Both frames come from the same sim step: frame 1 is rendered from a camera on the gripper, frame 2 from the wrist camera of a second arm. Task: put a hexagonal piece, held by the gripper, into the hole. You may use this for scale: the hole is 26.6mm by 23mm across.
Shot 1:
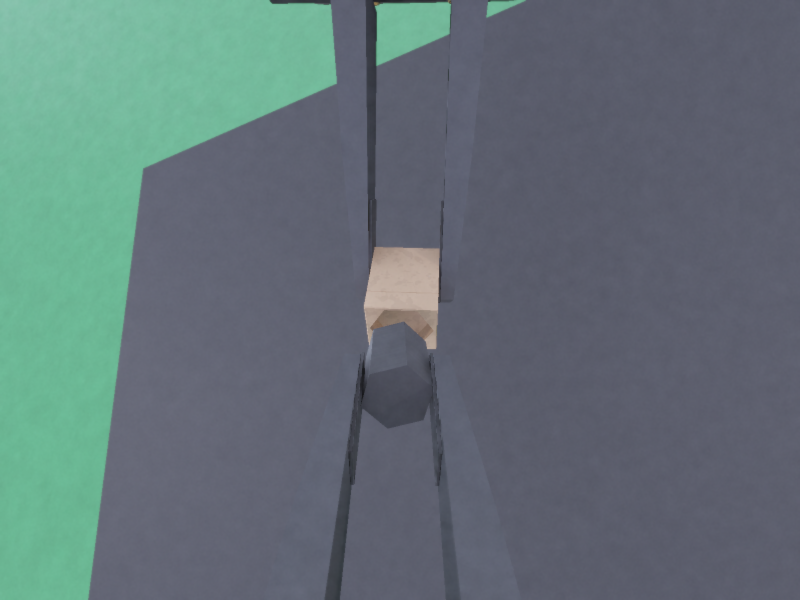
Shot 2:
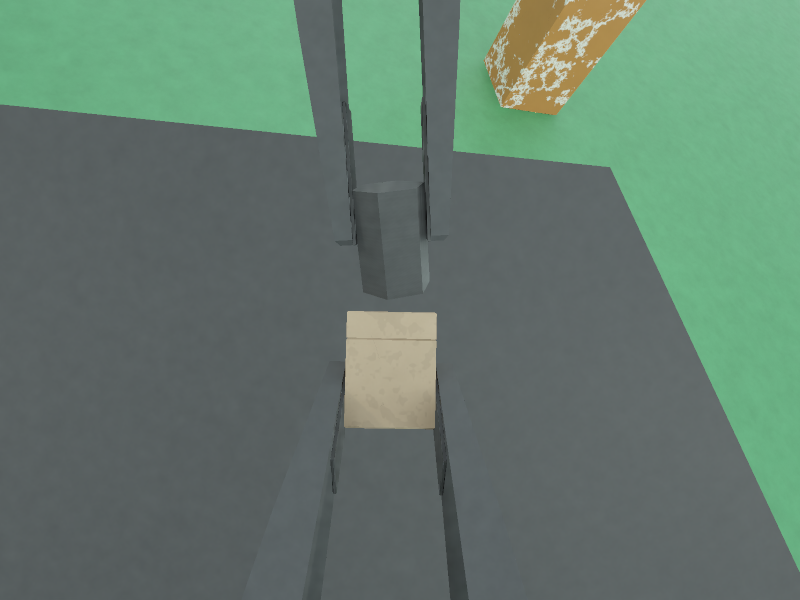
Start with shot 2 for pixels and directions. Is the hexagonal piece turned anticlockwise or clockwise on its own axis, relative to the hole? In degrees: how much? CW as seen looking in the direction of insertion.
14 degrees anticlockwise

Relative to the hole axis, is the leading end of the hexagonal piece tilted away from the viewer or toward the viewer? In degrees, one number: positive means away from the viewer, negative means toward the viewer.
+26

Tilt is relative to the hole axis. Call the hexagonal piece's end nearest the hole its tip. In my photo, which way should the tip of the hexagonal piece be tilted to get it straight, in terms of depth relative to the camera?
Toward the camera

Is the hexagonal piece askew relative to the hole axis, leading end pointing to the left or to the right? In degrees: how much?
6 degrees right

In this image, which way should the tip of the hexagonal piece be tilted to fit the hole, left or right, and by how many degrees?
Left, 6 degrees
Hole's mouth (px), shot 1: (401, 329)
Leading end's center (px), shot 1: (395, 349)
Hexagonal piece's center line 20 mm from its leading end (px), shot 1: (396, 374)
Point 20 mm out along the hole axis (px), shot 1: (397, 369)
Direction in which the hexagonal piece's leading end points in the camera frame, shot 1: [-0.02, -0.35, 0.94]
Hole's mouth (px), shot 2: (391, 312)
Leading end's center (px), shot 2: (397, 286)
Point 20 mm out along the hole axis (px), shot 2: (393, 256)
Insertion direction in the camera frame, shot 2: [-0.02, 1.00, -0.06]
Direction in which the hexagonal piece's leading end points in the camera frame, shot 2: [0.08, 0.92, 0.39]
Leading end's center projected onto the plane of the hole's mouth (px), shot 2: (396, 313)
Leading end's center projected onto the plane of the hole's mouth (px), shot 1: (397, 330)
